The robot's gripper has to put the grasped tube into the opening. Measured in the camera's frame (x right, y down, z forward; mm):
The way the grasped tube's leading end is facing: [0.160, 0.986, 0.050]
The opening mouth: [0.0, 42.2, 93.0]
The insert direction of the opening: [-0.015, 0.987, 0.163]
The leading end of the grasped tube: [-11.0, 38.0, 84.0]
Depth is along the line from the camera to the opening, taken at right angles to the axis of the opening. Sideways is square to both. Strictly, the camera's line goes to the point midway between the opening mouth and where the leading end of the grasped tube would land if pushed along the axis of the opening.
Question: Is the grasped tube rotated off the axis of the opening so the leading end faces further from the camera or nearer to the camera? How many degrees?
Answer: 7.1 degrees nearer

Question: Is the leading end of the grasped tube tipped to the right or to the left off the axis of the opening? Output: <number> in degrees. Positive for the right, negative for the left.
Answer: 9.7

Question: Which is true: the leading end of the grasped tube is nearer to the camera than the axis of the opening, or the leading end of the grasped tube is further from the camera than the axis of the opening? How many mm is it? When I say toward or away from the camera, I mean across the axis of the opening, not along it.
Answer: 7.6 mm nearer

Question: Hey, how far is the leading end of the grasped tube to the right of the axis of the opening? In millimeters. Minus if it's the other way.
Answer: -11.5
